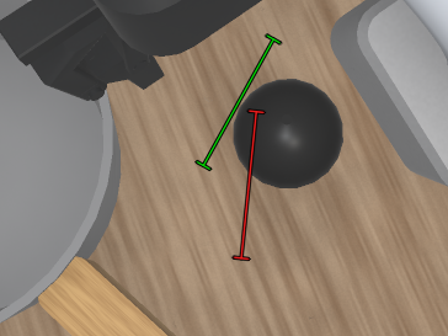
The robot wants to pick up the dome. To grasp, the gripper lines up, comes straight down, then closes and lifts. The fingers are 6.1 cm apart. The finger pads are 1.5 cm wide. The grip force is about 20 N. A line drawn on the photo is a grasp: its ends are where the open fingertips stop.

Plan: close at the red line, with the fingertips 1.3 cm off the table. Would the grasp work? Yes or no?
No
